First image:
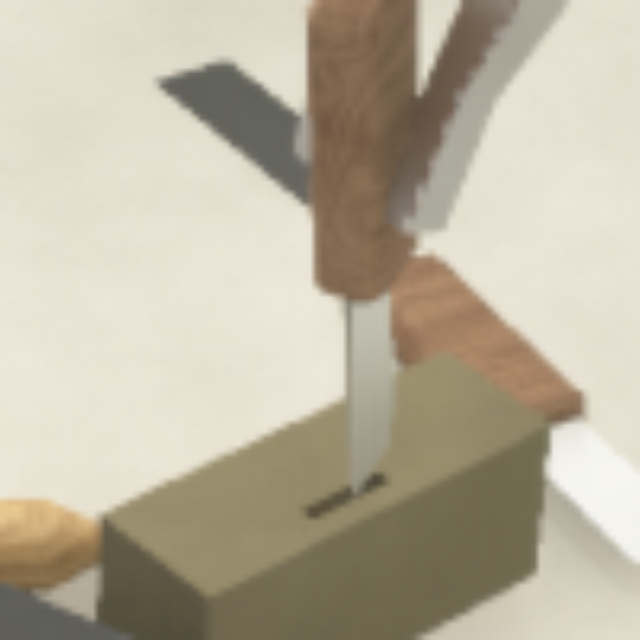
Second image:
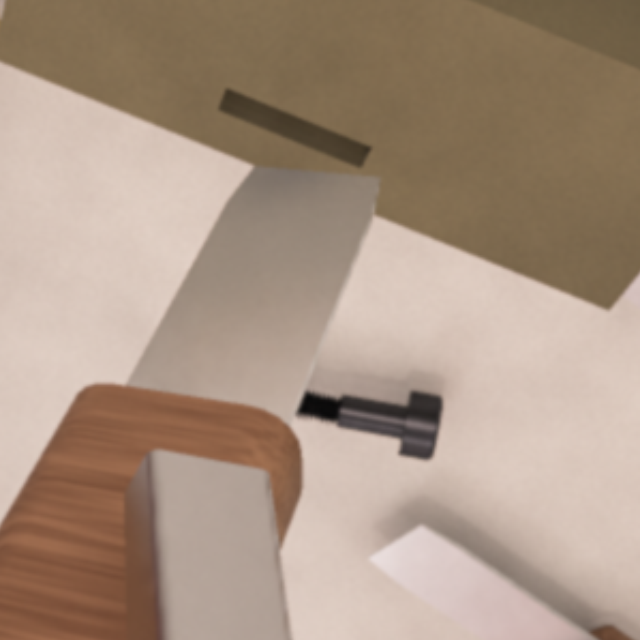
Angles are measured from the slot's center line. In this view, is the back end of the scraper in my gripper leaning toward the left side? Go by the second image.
Yes
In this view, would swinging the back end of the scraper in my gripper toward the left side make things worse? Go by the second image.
Yes
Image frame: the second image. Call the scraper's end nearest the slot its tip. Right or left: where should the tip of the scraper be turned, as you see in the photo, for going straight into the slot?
left
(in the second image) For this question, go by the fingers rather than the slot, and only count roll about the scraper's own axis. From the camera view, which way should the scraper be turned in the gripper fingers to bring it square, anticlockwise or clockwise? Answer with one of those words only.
clockwise
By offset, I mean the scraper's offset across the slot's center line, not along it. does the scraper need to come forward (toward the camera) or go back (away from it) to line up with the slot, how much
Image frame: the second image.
forward, 2.0 mm
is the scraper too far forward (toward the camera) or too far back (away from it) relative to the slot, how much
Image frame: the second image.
too far back, 2.0 mm
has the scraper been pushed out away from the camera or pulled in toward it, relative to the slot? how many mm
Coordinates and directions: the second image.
pushed out away from the camera, 2.0 mm
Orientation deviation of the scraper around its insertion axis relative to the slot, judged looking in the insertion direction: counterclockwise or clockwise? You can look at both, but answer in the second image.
counterclockwise
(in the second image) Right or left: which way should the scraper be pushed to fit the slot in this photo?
It should be pushed to the left.
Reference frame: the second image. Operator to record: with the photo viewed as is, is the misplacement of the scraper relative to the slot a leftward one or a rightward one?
Rightward
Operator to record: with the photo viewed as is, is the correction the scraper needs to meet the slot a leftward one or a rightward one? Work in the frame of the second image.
Leftward
